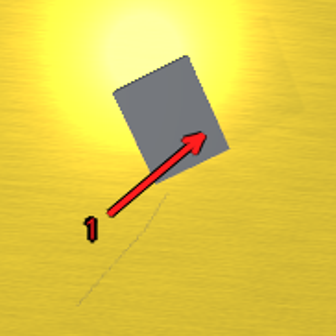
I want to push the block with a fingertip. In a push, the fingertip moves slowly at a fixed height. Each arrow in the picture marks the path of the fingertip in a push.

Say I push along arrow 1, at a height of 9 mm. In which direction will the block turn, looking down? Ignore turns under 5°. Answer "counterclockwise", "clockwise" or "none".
counterclockwise
